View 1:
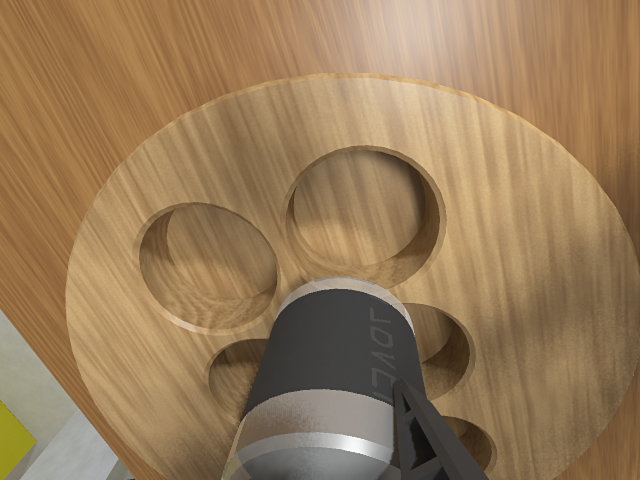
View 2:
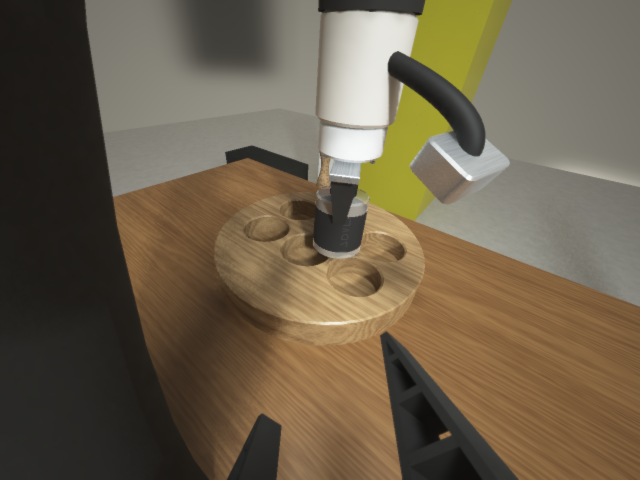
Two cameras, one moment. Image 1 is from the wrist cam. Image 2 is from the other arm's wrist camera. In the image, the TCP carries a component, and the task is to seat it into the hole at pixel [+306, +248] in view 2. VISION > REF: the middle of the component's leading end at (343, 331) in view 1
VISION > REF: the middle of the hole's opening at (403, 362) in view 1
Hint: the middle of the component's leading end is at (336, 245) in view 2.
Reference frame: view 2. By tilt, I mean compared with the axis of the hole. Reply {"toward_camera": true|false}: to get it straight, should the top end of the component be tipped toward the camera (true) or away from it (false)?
{"toward_camera": true}

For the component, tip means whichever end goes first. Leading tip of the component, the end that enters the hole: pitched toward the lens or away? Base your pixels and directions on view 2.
Toward the lens

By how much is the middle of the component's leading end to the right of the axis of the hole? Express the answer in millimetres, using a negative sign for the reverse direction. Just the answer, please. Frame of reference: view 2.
36.3

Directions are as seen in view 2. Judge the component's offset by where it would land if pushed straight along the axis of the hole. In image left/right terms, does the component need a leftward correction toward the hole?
Yes
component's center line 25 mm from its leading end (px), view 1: (339, 379)
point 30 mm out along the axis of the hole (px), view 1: (415, 417)
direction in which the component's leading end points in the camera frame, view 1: [0.12, -0.45, 0.88]
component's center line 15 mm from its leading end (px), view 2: (337, 235)
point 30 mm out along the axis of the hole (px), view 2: (307, 228)
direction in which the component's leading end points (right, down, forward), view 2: [-0.06, 0.84, 0.55]
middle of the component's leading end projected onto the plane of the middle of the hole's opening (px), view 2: (335, 251)
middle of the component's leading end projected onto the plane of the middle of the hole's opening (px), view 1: (343, 318)
